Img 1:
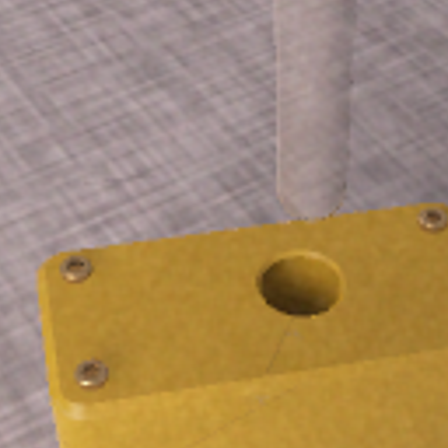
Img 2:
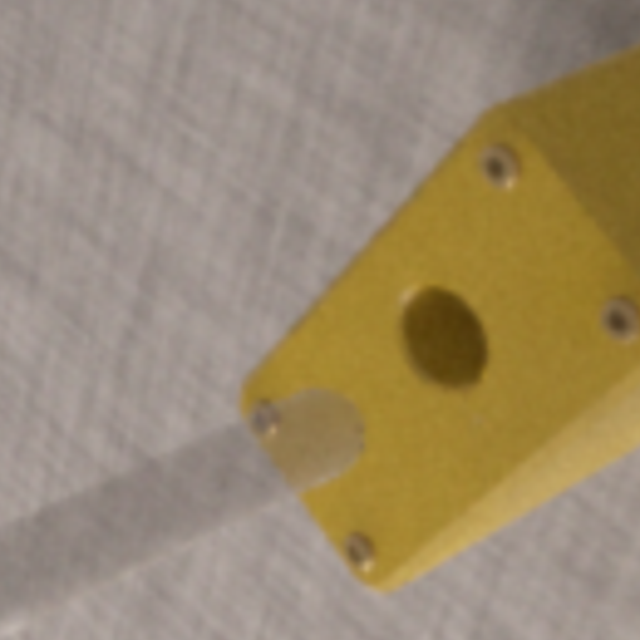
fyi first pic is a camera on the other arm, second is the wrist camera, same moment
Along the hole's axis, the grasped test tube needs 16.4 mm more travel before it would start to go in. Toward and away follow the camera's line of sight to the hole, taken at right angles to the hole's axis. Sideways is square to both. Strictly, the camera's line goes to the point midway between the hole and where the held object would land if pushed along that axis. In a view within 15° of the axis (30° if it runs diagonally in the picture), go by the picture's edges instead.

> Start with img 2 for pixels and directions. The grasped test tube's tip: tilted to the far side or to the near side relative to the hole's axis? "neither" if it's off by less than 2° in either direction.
neither
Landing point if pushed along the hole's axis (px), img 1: [305, 299]
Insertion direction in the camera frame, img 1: [-0.03, 0.66, 0.75]
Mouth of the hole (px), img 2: [440, 339]
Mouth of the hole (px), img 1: [301, 282]
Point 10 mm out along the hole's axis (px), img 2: [375, 371]
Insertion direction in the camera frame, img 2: [0.78, -0.30, 0.54]
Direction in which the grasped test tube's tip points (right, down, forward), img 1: [-0.01, 0.68, 0.73]
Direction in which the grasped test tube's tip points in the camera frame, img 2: [0.80, -0.29, 0.52]
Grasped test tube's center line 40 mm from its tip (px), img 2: [31, 567]
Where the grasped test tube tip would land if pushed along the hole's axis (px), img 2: [458, 363]
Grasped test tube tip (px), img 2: [350, 418]

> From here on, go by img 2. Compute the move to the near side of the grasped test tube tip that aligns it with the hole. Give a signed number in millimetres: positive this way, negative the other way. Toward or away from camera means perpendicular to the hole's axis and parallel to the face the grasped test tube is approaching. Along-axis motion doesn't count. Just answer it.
-0.6
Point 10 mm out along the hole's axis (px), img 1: [303, 230]
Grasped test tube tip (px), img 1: [310, 211]
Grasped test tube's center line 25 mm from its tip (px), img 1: [314, 43]

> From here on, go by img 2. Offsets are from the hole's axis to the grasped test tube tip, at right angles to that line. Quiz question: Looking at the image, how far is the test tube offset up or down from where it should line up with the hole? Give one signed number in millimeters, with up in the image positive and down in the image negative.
-3.0 mm
